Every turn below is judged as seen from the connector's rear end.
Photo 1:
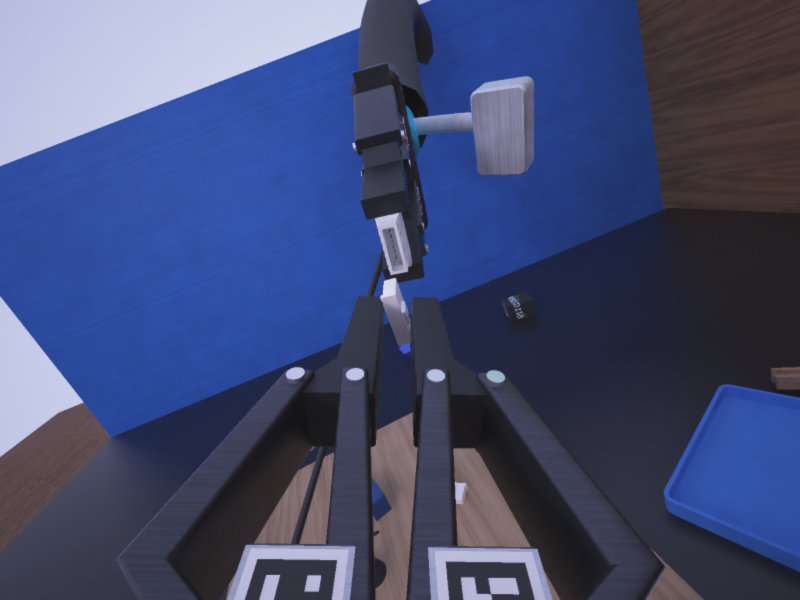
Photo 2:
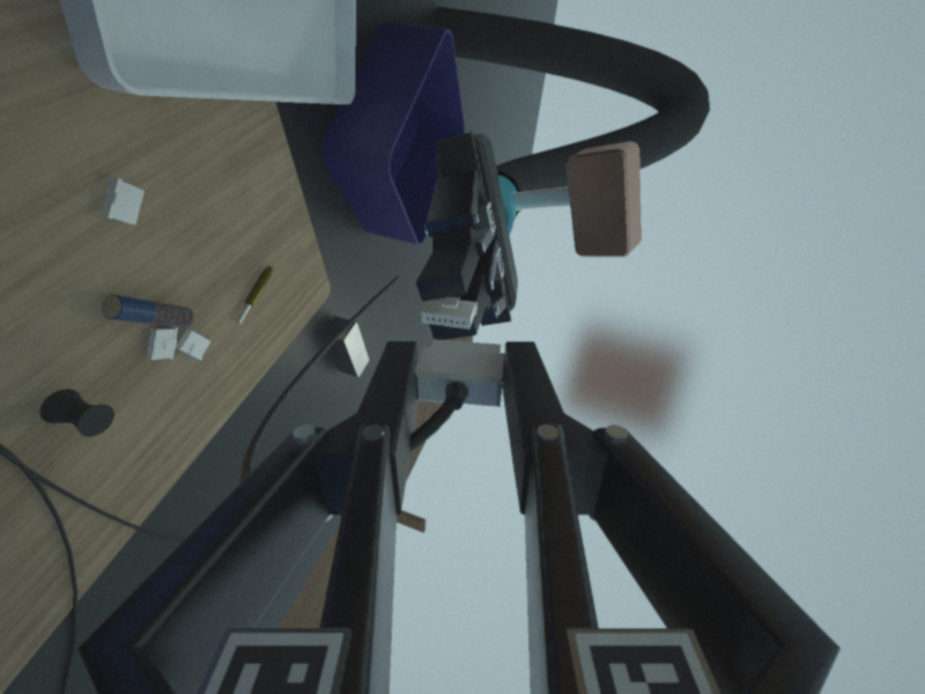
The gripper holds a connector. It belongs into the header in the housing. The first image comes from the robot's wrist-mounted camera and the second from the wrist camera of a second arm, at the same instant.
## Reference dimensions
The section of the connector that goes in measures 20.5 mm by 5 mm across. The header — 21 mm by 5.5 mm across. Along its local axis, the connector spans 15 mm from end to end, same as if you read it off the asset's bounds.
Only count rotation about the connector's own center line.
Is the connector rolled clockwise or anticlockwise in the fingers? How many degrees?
Anticlockwise, 18°
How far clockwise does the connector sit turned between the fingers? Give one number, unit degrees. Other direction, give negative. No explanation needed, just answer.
-18
